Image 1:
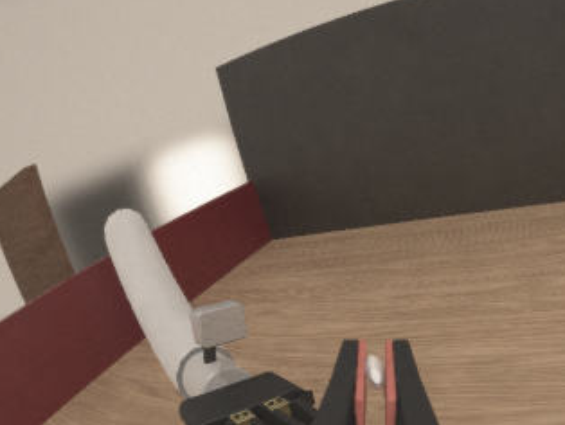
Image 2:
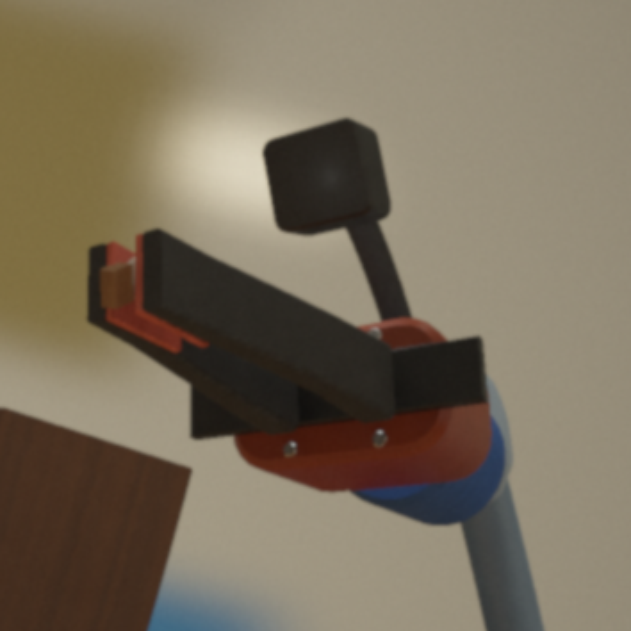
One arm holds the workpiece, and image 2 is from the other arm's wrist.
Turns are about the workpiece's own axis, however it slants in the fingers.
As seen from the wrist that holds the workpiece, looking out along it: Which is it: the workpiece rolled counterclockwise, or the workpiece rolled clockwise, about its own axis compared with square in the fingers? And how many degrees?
counterclockwise, 18 degrees
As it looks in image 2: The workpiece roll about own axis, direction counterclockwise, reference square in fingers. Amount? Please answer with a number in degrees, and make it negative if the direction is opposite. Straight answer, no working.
-18
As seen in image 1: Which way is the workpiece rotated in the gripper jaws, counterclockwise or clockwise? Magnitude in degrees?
counterclockwise, 18 degrees
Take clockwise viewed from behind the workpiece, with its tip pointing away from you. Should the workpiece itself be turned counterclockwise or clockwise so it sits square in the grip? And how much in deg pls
clockwise, 18 degrees
